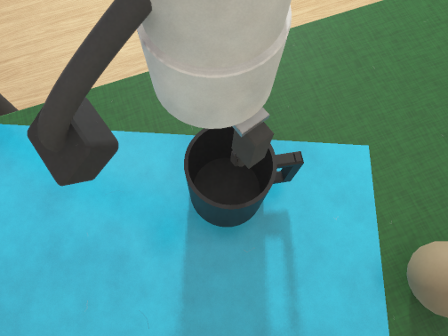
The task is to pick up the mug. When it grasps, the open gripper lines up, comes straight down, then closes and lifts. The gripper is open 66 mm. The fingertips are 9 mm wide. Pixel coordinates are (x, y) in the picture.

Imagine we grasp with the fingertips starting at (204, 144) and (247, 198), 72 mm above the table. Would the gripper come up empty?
Yes.
